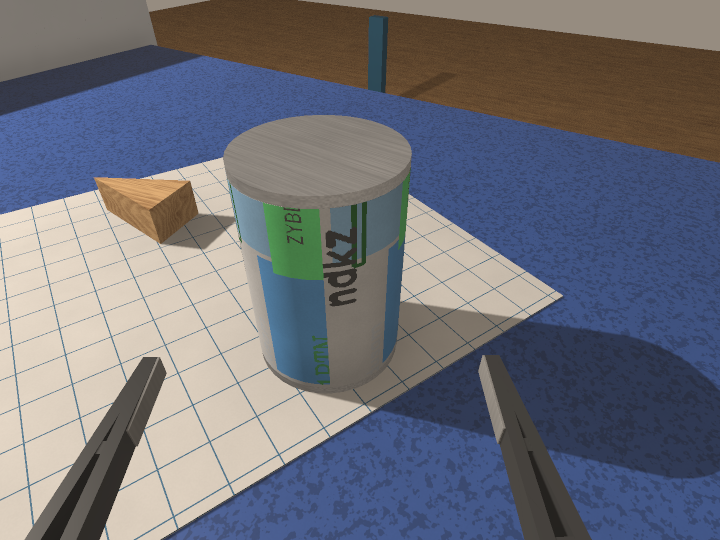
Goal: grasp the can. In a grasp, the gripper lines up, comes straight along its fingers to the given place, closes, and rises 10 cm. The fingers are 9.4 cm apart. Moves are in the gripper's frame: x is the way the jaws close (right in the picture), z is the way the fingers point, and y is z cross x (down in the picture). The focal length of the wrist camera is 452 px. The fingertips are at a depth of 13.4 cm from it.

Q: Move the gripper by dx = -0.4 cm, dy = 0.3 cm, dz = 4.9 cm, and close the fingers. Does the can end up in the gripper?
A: No
